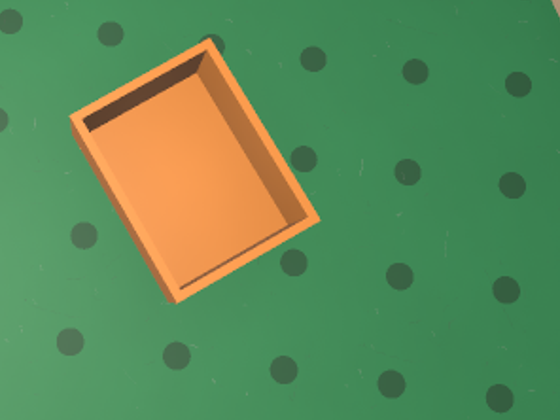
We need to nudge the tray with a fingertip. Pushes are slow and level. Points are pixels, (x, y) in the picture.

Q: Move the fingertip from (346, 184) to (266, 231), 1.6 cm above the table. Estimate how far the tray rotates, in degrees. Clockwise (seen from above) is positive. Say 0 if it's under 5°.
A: 20
